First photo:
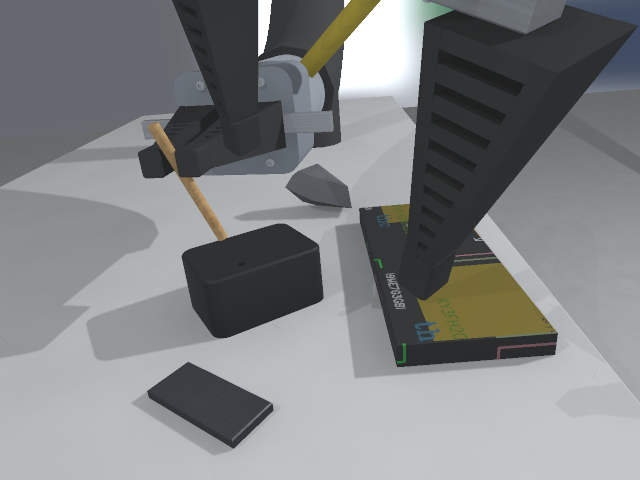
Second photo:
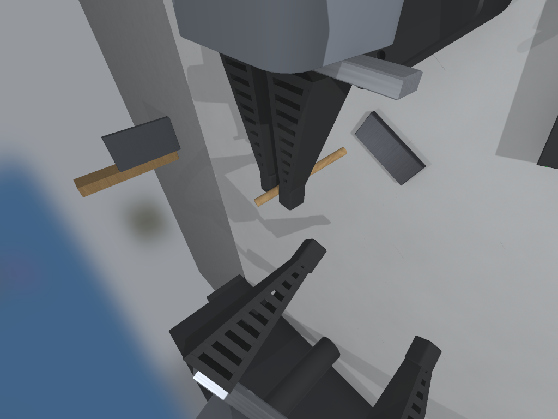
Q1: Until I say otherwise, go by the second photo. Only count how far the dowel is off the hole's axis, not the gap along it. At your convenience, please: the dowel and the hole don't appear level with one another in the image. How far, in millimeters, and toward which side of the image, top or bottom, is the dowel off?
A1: Toward the bottom, 40.0 mm
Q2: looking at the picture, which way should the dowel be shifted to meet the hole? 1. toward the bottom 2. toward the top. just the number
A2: 2
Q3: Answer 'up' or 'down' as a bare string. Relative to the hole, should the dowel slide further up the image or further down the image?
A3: up
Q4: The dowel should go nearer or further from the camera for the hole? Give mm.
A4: Nearer, 16.0 mm.
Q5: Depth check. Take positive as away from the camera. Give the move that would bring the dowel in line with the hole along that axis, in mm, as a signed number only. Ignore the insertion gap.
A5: -16.0
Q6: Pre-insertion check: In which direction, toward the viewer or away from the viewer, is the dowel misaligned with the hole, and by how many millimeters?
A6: Away from the viewer, 16.0 mm
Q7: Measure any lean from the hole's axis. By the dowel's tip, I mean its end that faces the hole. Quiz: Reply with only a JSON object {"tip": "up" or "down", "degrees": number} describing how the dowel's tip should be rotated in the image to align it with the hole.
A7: {"tip": "down", "degrees": 5}
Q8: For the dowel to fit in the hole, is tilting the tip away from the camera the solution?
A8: Yes
